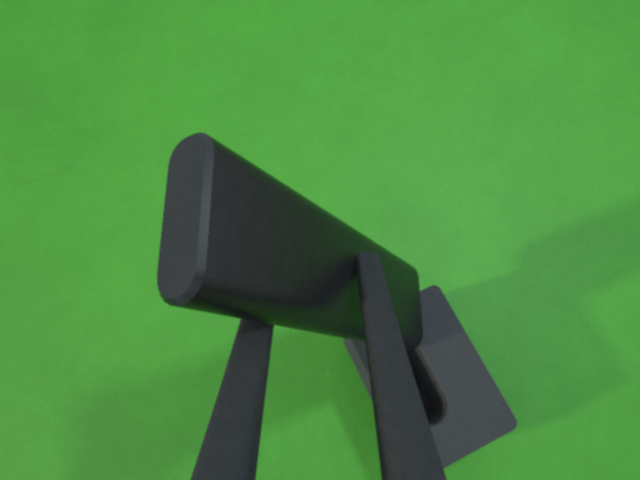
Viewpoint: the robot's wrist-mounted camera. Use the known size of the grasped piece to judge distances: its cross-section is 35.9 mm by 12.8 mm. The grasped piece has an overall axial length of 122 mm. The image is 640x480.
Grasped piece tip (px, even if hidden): x=406, y=306
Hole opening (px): x=414, y=377
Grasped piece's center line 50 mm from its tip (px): x=352, y=283
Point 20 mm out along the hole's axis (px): x=425, y=374
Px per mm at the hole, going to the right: 2.5
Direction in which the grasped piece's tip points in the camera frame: [0.52, 0.25, 0.82]
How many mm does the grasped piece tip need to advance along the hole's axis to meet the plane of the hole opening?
Unclear when looking along the axis: about 0 to 19 mm. A look from the side would settle it.
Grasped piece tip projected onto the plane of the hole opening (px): x=405, y=307
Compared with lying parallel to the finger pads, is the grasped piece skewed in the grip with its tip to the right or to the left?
Right
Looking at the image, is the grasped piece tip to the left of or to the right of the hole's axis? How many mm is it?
Left, 1.8 mm
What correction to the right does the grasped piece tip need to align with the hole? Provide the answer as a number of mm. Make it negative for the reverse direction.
1.8
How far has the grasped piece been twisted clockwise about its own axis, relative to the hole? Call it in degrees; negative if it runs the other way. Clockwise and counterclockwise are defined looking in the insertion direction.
26
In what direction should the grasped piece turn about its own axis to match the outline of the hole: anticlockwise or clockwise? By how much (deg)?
Anticlockwise, 26°
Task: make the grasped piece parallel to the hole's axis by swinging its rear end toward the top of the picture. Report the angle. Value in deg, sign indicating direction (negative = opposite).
1
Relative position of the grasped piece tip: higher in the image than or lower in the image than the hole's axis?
Higher
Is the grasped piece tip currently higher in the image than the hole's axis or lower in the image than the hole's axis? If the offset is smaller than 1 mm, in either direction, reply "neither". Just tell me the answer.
Higher
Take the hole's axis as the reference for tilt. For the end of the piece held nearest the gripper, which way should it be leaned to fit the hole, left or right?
right
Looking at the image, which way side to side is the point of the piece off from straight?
Right
